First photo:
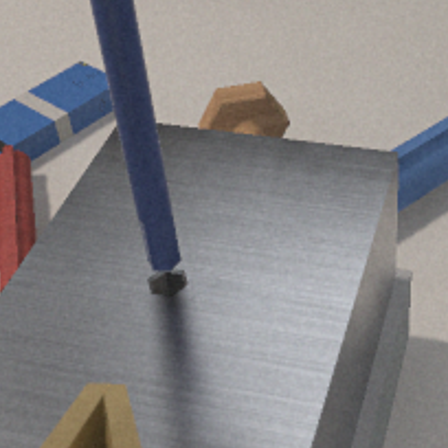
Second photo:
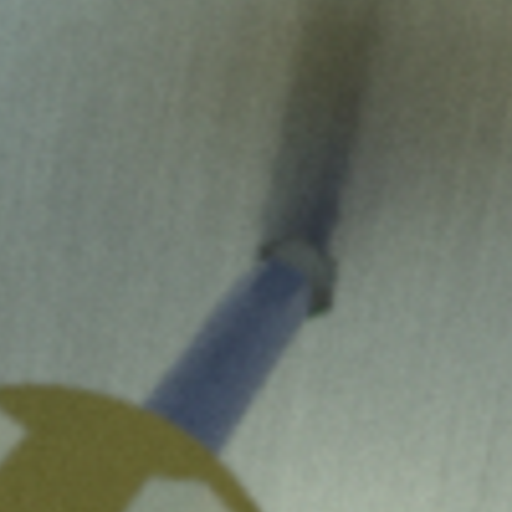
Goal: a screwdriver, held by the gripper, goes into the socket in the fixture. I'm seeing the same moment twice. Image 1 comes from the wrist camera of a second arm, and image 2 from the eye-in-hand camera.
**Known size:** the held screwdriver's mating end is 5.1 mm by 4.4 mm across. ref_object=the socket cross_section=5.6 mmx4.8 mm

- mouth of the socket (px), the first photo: x=167, y=282
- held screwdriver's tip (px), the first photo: x=164, y=262
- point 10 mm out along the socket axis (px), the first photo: x=157, y=234
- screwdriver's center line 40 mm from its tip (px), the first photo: x=117, y=28
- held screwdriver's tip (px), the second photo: x=275, y=293
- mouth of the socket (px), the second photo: x=292, y=280
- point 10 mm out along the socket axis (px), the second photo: x=268, y=317
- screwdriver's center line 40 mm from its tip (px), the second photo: x=148, y=476
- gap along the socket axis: 3.7 mm
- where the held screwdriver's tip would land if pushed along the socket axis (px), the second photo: x=283, y=280
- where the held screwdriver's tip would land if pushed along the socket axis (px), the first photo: x=168, y=279
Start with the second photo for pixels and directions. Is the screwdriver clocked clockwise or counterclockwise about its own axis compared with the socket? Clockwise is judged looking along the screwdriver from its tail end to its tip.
counterclockwise
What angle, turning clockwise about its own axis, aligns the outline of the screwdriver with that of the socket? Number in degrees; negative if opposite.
12
